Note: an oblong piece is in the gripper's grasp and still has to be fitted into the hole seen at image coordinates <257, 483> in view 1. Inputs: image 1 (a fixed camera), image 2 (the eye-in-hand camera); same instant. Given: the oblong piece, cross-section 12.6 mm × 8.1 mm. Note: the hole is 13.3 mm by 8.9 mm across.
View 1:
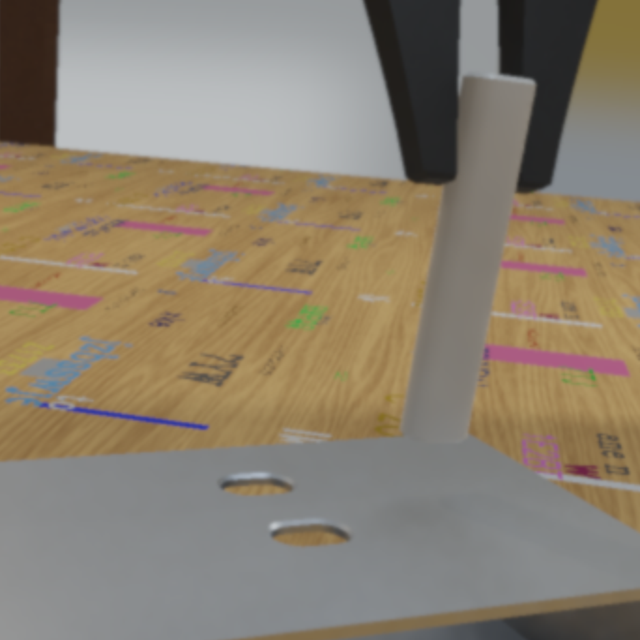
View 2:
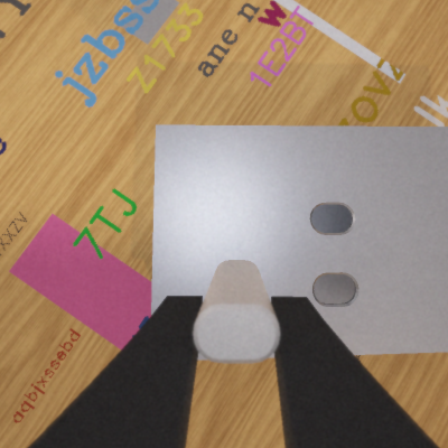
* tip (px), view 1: [432, 436]
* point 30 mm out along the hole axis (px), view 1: [272, 317]
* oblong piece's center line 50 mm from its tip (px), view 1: [485, 151]
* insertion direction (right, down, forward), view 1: [-0.07, 0.95, 0.31]
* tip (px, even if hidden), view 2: [237, 274]
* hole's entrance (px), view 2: [335, 289]
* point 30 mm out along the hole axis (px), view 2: [370, 310]
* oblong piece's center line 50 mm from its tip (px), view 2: [236, 315]
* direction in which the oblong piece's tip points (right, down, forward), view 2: [-0.01, 0.15, 0.99]
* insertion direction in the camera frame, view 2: [-0.07, 0.16, 0.98]
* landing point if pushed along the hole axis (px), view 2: [235, 270]
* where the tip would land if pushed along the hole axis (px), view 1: [425, 484]
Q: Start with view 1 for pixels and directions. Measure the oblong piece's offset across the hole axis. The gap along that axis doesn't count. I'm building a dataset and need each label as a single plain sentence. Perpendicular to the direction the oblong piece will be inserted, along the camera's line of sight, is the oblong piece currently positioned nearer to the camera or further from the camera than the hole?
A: It is positioned further from the camera.
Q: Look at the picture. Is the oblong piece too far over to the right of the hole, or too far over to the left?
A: right
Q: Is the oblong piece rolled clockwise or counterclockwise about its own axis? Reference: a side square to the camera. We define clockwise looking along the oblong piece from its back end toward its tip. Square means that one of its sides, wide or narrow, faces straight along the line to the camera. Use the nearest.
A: counterclockwise
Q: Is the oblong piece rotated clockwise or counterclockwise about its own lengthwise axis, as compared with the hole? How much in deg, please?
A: clockwise, 1.0°
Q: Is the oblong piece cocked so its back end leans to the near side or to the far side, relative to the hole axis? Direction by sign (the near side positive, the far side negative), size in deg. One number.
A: -2.1
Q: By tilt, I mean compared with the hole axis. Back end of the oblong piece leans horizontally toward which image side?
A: Right
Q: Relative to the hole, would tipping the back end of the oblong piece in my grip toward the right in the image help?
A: No
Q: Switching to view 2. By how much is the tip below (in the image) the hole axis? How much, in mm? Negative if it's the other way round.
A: -5.9
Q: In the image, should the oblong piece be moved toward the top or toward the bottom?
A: Bottom
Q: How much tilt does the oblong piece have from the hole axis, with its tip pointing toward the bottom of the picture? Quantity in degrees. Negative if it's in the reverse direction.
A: -0.5
